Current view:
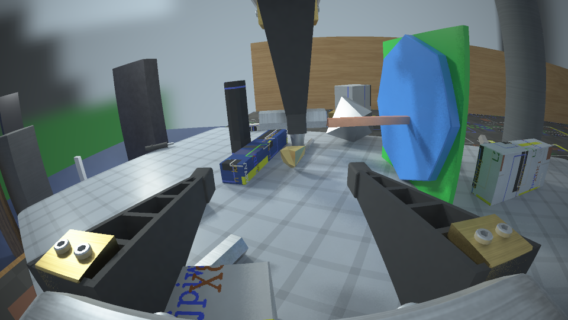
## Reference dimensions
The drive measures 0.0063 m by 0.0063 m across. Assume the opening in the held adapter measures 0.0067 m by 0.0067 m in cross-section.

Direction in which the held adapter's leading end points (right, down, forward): [1.00, -0.05, 0.01]
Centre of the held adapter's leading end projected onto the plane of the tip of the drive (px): (327, 117)
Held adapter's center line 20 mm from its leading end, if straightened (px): (299, 119)
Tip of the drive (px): (327, 122)
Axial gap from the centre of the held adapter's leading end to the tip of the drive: 1.5 mm
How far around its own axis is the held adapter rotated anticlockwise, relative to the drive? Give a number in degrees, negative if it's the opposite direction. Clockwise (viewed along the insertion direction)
22
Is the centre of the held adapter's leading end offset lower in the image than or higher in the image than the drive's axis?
Higher
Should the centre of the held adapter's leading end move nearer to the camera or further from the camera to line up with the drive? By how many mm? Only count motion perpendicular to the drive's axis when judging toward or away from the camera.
Hard to tell from this view: somewhere between 6.0 mm nearer and 10.0 mm further. I'd look again from closer, or from another side.
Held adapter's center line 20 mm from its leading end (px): (299, 118)
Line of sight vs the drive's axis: 79°
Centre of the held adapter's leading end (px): (325, 117)
